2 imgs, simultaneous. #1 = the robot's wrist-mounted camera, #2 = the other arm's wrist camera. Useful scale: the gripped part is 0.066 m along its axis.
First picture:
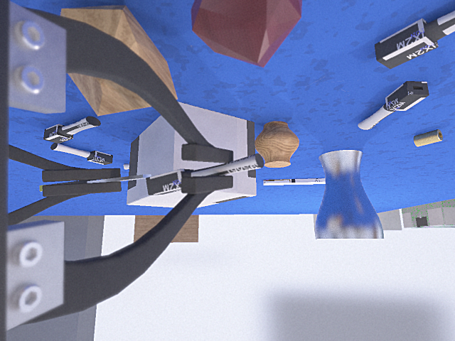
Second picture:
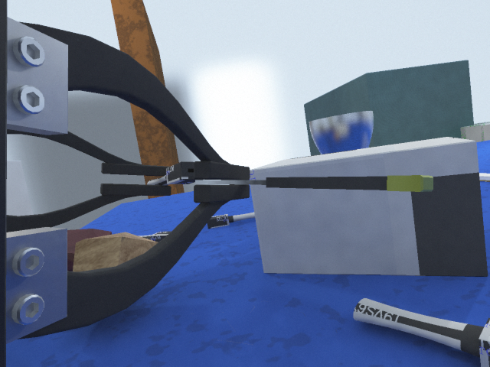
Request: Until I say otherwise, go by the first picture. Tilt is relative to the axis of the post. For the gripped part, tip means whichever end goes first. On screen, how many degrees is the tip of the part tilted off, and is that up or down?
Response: 7°, down
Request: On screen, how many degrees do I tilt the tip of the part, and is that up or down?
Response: 7°, up
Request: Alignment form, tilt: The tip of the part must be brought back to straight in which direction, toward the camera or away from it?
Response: The tip must be brought back 9° away from the camera.
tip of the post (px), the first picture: (147, 176)
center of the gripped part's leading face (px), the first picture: (154, 186)
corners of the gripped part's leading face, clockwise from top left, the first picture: (145, 177), (161, 178), (163, 194), (148, 195)
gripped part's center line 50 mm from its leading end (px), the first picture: (231, 167)
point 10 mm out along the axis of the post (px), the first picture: (159, 174)
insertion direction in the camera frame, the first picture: [-0.84, 0.09, 0.53]
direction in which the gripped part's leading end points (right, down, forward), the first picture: [-0.89, 0.22, 0.39]
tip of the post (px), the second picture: (200, 182)
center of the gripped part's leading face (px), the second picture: (193, 170)
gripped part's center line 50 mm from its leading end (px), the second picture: (163, 181)
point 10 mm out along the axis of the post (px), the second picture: (190, 182)
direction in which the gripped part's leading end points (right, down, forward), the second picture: [0.55, -0.12, -0.83]
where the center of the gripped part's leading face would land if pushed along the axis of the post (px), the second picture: (199, 170)
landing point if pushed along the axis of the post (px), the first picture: (147, 187)
